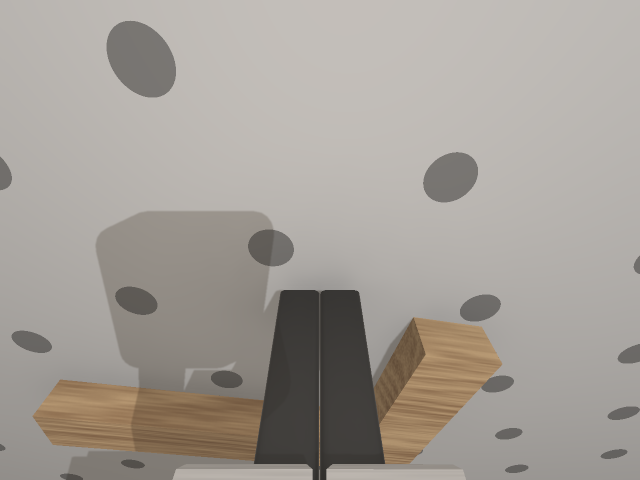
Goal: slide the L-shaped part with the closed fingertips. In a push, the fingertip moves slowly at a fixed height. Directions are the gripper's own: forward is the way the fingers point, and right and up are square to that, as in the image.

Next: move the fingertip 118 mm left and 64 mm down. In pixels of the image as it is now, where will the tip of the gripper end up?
(45, 416)

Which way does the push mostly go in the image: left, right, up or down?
left

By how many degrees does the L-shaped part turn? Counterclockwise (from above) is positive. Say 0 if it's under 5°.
15

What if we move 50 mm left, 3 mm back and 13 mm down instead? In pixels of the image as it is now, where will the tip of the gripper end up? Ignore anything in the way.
(166, 347)

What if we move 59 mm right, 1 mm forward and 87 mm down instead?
(443, 438)

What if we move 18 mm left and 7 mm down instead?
(265, 330)

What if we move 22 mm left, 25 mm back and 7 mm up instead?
(223, 378)
